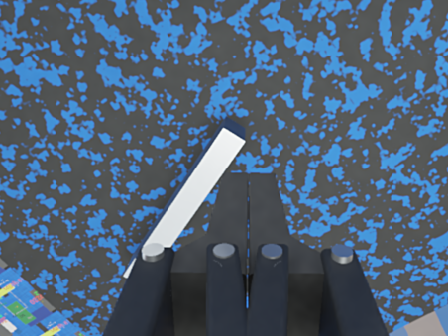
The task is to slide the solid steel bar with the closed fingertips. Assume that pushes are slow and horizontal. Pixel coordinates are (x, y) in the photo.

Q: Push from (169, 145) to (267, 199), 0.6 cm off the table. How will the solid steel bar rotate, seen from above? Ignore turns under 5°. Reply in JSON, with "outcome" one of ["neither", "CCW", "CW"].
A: {"outcome": "CW"}
